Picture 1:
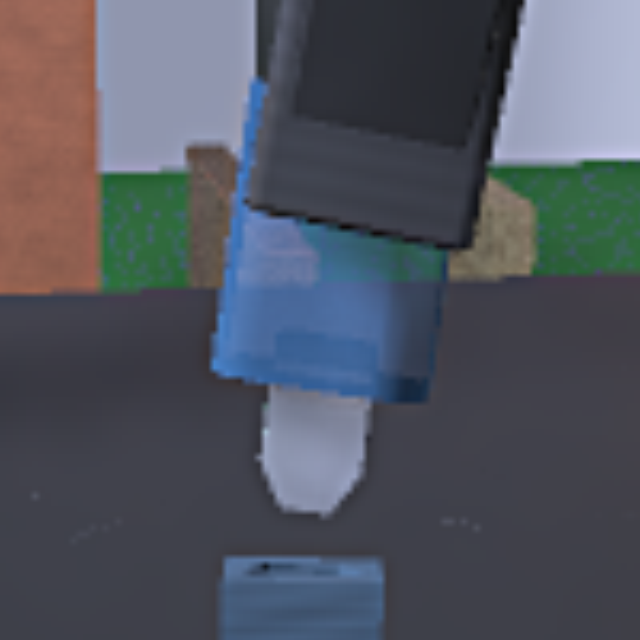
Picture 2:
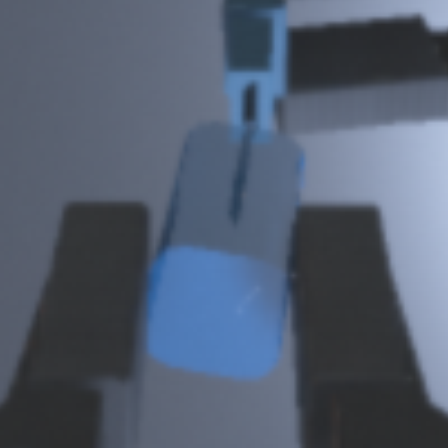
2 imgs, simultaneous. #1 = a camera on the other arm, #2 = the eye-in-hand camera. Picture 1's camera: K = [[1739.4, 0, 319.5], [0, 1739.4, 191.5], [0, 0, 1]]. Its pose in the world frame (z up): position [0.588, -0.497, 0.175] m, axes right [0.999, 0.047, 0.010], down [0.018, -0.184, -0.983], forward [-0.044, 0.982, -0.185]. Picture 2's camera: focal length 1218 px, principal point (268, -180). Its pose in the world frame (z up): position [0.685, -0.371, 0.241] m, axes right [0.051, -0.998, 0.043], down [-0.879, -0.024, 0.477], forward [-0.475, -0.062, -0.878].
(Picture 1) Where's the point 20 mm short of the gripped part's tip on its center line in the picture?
(343, 235)
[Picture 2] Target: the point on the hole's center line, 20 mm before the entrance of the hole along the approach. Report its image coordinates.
(242, 230)
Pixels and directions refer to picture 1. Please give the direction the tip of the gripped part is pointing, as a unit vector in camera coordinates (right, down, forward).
[-0.14, 0.99, 0.05]
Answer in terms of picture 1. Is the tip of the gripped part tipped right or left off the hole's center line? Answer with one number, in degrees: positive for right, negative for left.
-6.5
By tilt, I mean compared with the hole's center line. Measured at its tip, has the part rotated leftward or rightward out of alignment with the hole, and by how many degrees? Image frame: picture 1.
Leftward, 6.5°
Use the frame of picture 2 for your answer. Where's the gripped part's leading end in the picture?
(249, 131)
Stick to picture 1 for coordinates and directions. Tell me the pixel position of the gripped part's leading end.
(305, 510)
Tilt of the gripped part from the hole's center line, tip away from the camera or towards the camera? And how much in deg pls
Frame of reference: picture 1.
towards, 3.6°
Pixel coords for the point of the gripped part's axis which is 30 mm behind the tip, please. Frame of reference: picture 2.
(215, 313)
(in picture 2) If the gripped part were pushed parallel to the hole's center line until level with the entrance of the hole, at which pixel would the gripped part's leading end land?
(250, 106)
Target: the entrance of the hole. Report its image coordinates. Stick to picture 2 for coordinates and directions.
(250, 107)
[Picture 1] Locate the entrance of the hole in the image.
(303, 569)
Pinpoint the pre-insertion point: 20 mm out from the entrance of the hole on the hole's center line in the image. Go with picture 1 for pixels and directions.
(309, 295)
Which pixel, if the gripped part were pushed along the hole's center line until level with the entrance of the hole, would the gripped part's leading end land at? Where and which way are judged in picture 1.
(303, 569)
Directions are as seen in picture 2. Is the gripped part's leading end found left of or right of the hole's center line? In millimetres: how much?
0 mm
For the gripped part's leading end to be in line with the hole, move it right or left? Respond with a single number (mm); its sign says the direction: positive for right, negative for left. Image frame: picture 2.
0
